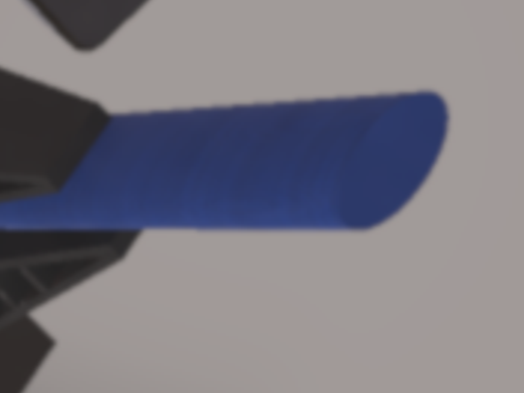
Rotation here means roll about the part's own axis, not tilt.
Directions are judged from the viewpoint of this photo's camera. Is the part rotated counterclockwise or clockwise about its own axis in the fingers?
clockwise
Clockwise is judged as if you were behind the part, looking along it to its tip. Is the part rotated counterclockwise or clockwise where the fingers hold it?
counterclockwise
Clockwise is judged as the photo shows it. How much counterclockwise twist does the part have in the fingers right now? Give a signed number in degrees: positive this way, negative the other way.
-9
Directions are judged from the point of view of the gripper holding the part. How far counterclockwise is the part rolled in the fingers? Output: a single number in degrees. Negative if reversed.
+9
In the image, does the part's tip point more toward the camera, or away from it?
toward
